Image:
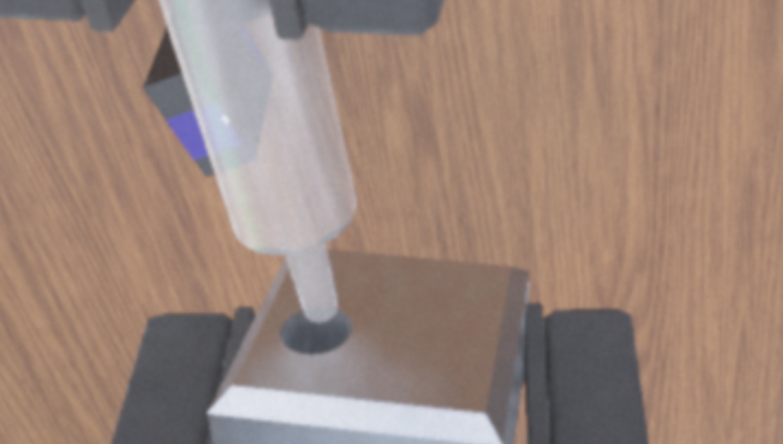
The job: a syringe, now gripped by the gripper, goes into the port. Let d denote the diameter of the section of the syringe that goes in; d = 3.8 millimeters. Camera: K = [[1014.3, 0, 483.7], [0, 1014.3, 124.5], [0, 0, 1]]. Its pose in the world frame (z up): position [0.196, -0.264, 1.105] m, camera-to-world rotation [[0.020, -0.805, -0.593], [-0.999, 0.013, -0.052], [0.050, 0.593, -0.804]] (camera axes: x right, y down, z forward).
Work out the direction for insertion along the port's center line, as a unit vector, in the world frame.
[-0.99, 0.00, 0.11]
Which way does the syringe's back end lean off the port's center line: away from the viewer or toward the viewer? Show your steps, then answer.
If it were straight, the syringe would be seen about 50° from end-on
It's seen about 44° from end-on
Its back end leans 50 - 44 = 6° toward the viewer, so its tip points away from the viewer
Answer: Toward
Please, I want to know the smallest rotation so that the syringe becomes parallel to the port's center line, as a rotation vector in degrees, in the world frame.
[-1, 7, -6]
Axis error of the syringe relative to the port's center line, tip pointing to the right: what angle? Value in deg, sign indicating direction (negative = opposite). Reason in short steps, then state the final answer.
Tip at (321, 309)
30 mm back along its center line: (249, 43)
If it were straight, that would be at (296, 19)
The difference has a component of 48.2 px to the left
At about 13.03 px/mm, that's 48.2 / 13.03 = 3.7 mm
Its back end leans asin(3.7 / 30) = 7° that way, so its tip points to the right
Answer: +7
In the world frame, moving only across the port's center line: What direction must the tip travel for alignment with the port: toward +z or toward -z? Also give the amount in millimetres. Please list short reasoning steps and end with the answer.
Move to the right ≈ -0.6 mm, along [-0.02, -0.99, -0.14]
Move away from the viewer ≈ -1.5 mm, along [-0.11, 0.14, -0.98]
z: -0.6 × -0.14 + -1.5 × -0.98 = 1.6 mm
Answer: +z, 1.6 mm
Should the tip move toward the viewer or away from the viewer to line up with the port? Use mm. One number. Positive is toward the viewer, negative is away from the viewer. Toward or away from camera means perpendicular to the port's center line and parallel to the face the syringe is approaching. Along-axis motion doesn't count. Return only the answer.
+1.5
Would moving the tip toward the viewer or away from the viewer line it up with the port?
Toward
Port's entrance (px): (316, 330)
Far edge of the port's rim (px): (314, 307)
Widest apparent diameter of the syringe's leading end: 33 px
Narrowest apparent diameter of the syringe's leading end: 23 px
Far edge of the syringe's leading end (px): (320, 298)
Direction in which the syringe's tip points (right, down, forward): [0.09, 0.79, 0.60]
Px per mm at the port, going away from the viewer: 7.1
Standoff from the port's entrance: 1.1 mm
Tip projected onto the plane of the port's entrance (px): (322, 318)
